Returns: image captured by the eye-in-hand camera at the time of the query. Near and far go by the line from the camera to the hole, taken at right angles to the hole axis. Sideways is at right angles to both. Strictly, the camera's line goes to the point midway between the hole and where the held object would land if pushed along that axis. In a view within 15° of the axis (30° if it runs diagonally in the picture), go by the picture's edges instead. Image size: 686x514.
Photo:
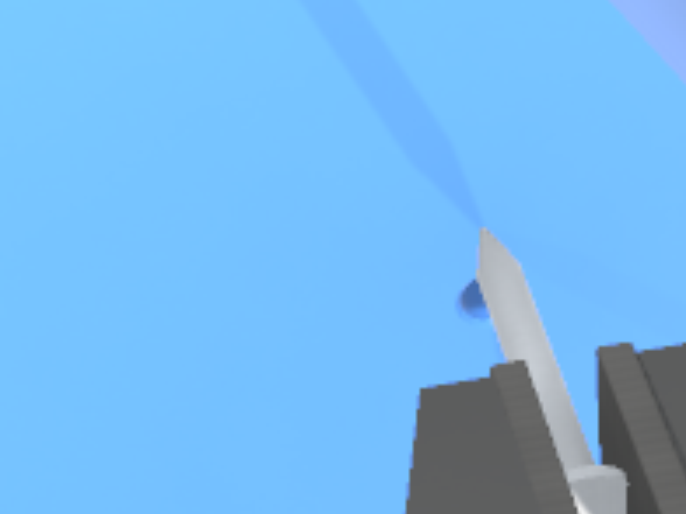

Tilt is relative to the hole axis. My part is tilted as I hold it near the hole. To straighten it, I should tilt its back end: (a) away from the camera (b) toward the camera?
b
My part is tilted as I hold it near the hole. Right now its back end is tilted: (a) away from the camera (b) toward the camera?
a
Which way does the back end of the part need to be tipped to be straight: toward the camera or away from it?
The back end needs to be tipped toward the camera.
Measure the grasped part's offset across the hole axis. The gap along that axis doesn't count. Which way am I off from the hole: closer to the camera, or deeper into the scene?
Closer to the camera.
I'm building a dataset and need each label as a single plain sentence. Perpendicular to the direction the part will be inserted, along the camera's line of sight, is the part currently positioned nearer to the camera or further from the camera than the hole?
It is positioned nearer to the camera.
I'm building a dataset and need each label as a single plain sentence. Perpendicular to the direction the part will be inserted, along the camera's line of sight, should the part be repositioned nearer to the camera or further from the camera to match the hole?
It should be repositioned further from the camera.
